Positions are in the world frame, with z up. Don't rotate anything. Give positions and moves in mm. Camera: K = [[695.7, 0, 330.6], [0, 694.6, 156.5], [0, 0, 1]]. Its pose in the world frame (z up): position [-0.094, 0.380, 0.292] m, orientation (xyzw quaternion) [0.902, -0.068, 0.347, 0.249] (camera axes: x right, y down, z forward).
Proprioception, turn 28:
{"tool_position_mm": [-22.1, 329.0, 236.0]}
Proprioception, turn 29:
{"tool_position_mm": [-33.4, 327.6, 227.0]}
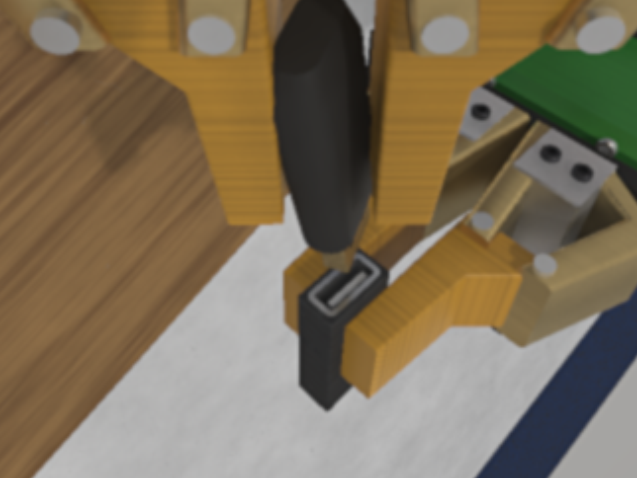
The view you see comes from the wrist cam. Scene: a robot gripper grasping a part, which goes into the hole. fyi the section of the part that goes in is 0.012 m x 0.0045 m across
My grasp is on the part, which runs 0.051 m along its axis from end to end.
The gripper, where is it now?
[-33.4, 327.6, 227.0]
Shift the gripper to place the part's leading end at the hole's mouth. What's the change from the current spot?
[3.0, -13.3, -2.9]
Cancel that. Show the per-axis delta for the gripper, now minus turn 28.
[-11.3, -1.4, -9.0]
